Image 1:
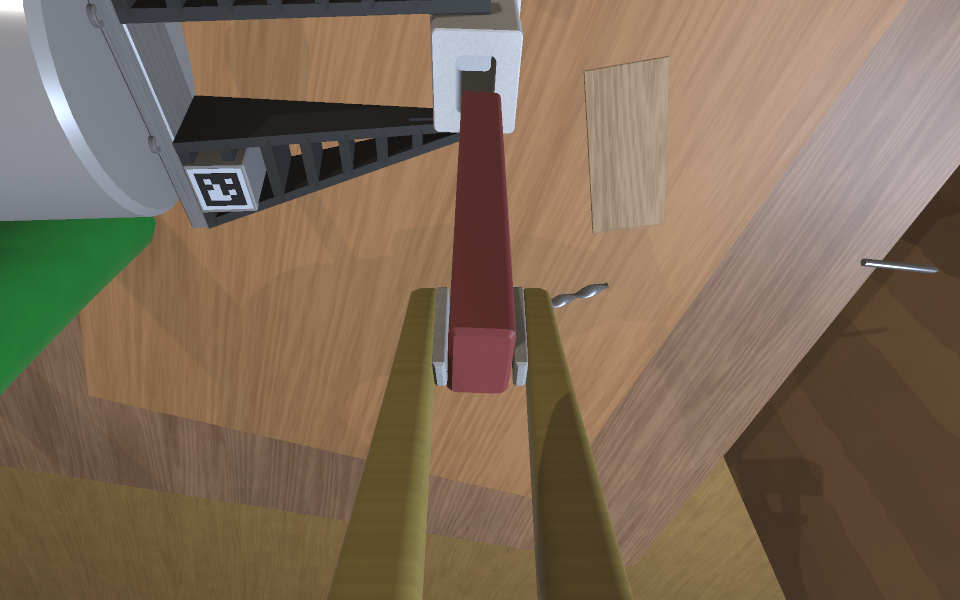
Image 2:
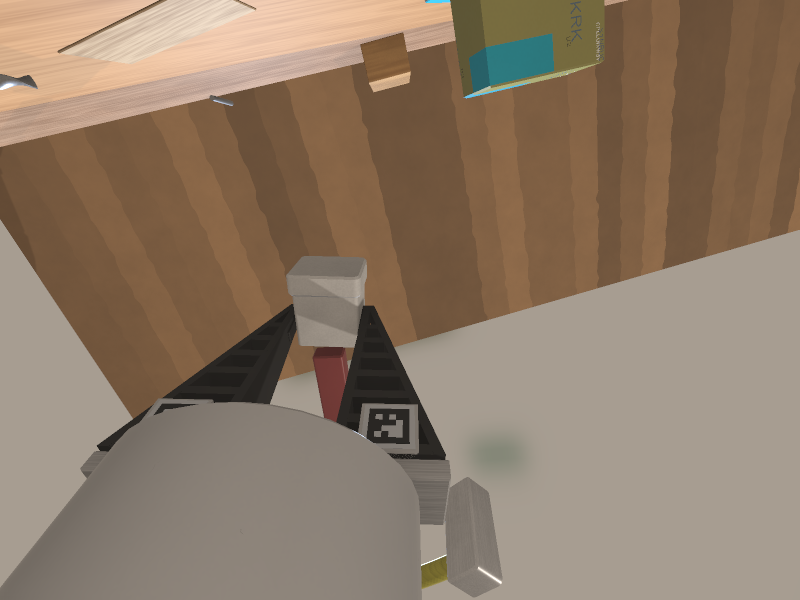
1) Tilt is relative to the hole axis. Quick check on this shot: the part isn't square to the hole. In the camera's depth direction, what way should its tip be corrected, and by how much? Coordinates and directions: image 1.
Toward the camera, 4.3°
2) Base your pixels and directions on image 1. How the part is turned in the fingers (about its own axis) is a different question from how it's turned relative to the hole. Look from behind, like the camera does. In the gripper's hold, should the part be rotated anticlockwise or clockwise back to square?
It should be rotated anticlockwise by 3.4 degrees.
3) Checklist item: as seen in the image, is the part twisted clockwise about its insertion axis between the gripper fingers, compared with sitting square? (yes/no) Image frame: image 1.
Yes
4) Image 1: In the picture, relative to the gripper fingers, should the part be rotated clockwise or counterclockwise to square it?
It should be rotated counterclockwise.
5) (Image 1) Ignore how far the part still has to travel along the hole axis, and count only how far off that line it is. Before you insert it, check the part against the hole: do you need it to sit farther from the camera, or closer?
Closer
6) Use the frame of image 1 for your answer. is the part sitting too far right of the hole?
yes
